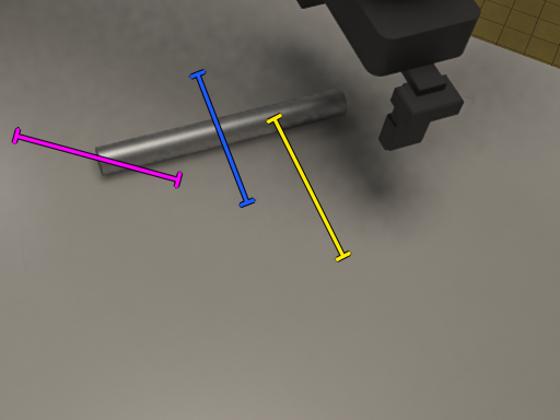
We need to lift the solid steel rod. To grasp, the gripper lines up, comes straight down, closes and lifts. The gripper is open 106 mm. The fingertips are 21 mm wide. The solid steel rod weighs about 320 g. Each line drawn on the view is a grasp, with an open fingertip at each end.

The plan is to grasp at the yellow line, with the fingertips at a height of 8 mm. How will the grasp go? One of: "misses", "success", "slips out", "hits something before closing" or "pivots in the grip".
hits something before closing
